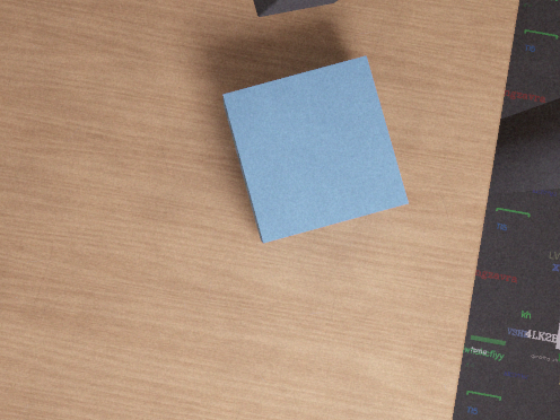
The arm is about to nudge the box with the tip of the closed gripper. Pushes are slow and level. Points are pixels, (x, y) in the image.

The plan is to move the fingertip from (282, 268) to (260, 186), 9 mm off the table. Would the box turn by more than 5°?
Yes.
